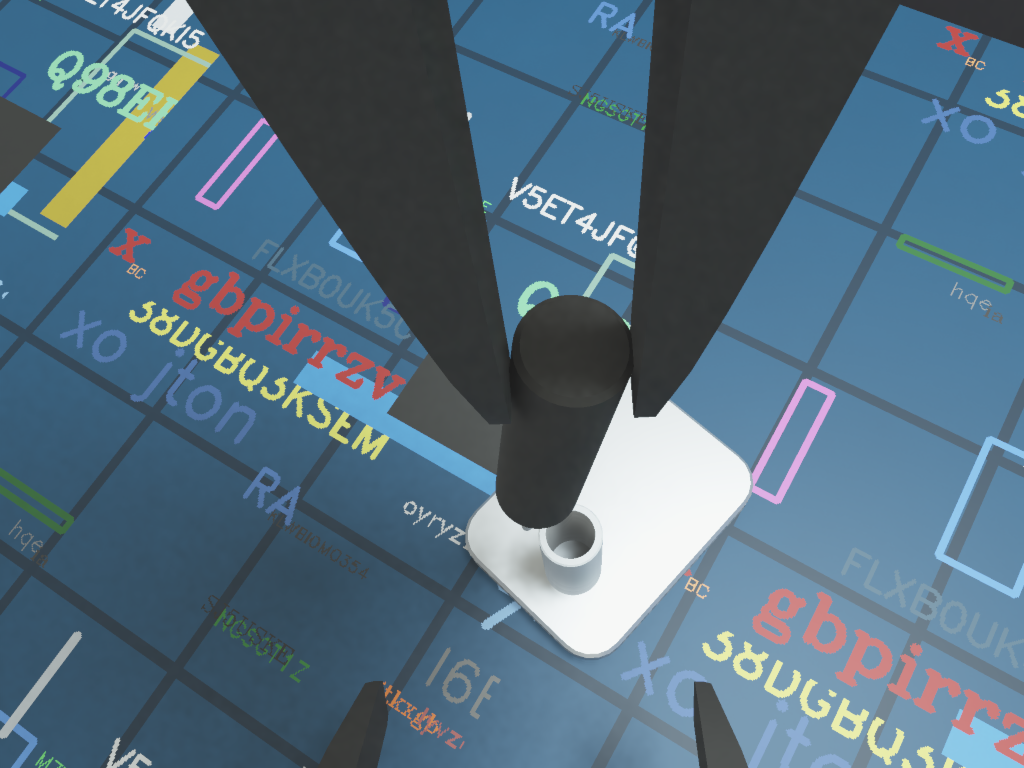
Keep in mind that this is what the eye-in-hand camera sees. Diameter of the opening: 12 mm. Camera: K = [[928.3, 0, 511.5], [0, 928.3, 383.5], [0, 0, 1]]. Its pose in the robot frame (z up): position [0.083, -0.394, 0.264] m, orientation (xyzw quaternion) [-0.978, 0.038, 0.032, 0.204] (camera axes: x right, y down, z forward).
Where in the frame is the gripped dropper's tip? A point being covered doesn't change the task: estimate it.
(526, 526)
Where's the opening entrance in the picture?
(570, 534)
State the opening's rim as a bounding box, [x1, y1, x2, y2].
[545, 510, 595, 558]
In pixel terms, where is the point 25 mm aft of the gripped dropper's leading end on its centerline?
(534, 496)
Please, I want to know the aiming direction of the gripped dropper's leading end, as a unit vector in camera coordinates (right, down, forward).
[-0.05, 0.39, 0.92]
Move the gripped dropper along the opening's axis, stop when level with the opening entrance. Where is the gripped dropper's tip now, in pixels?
(529, 536)
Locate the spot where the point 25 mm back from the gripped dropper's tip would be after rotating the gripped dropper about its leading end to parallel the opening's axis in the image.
(519, 495)
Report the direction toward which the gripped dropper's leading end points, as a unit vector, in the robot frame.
[-0.13, 0.02, -0.99]
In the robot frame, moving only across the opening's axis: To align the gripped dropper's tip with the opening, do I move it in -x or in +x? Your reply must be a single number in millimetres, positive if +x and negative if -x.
+10.0
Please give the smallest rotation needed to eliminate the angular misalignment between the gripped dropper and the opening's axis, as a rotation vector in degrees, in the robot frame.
[-1, -7, 0]
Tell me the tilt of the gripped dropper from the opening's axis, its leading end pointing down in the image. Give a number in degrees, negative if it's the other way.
-1
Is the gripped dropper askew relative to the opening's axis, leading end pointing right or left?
left
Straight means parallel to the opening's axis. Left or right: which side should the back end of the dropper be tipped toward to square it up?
Left
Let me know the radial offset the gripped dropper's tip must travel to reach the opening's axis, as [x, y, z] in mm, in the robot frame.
[10.0, -0.4, 0.0]
